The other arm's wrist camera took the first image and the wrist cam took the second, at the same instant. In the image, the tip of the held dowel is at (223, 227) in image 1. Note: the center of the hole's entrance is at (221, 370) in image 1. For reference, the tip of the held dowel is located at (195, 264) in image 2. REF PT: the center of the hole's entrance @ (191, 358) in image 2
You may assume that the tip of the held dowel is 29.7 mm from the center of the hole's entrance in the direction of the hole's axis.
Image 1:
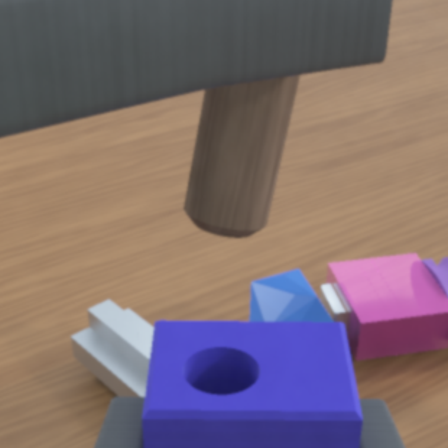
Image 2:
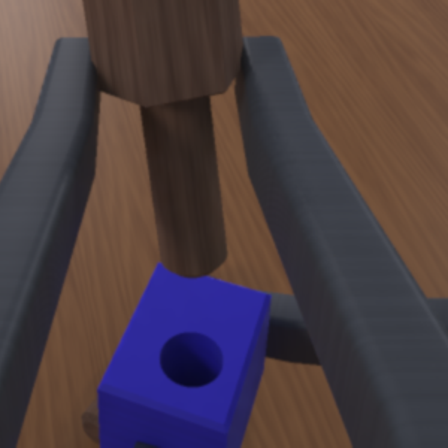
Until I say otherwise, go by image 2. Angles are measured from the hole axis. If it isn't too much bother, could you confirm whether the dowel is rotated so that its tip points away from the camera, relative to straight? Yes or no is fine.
No
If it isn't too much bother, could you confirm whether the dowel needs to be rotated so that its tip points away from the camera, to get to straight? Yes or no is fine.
Yes
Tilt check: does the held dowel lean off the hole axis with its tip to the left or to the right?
Right
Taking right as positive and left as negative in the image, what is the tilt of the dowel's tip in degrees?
8°
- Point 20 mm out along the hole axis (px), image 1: (222, 277)
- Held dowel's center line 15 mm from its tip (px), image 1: (241, 136)
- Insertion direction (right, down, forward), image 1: [-0.01, 0.81, 0.59]
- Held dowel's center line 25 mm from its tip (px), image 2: (181, 153)
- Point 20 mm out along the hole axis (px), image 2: (193, 296)
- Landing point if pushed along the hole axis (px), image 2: (191, 358)
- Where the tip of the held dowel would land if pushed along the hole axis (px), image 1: (221, 370)
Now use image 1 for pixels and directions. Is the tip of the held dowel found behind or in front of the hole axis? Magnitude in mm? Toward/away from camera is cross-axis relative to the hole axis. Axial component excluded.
0.0 mm
